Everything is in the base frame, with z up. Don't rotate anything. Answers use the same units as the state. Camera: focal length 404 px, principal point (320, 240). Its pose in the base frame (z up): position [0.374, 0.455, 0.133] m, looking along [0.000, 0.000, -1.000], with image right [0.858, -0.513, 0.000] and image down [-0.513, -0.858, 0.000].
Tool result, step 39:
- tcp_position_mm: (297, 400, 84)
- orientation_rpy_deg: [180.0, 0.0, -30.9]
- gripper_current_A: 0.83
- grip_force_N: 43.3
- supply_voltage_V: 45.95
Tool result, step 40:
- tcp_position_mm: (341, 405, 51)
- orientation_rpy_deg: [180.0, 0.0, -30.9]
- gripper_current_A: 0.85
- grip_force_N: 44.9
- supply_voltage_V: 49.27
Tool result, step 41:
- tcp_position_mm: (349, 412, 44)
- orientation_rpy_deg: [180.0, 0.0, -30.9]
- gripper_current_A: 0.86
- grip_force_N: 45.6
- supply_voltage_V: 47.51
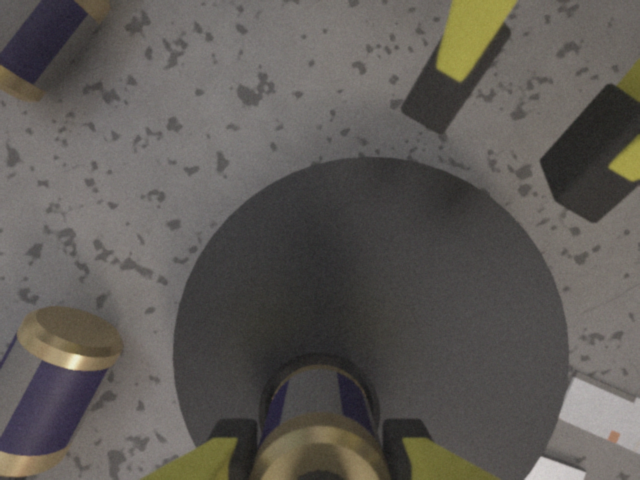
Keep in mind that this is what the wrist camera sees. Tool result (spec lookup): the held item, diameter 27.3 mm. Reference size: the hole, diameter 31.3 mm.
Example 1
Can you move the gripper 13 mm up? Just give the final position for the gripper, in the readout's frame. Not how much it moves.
(349, 412, 57)

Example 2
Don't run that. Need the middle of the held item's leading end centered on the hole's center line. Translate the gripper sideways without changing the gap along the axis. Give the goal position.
(348, 411, 44)
